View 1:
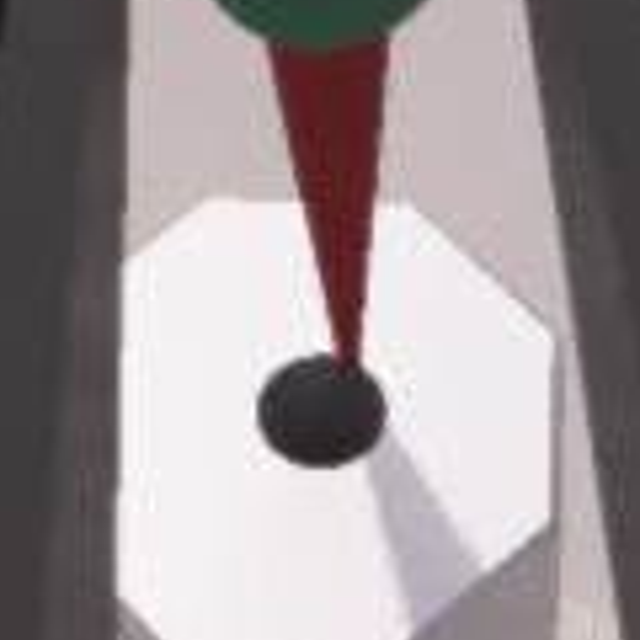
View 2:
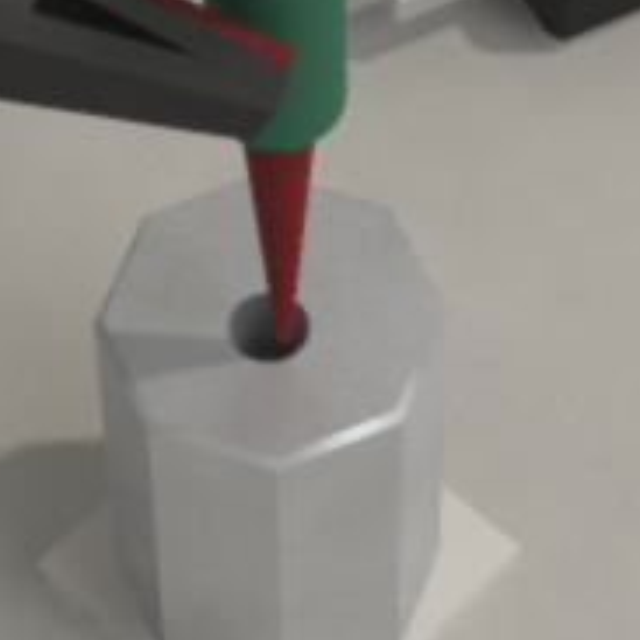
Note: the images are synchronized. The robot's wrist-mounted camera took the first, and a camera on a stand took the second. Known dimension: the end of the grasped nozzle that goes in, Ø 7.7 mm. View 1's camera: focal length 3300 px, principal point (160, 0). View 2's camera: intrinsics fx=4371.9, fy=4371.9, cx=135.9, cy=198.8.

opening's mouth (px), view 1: (321, 410)
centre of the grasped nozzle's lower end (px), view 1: (349, 363)
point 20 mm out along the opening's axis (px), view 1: (307, 235)
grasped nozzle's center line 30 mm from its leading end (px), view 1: (330, 81)
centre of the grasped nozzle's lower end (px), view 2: (283, 335)
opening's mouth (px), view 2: (268, 327)
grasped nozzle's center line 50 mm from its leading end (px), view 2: (276, 40)
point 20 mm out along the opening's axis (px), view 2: (265, 217)
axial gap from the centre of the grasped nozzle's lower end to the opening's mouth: 2.1 mm
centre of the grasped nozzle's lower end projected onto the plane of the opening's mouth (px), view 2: (283, 347)
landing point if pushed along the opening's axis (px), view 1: (350, 380)

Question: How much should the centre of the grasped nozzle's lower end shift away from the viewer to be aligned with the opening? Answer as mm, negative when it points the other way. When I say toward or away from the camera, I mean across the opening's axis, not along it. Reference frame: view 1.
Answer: -2.0

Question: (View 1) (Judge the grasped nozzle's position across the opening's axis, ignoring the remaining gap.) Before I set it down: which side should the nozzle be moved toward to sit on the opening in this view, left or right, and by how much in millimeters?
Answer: Left, 1.9 millimeters

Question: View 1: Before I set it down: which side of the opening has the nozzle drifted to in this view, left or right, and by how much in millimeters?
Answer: Right, 1.9 millimeters
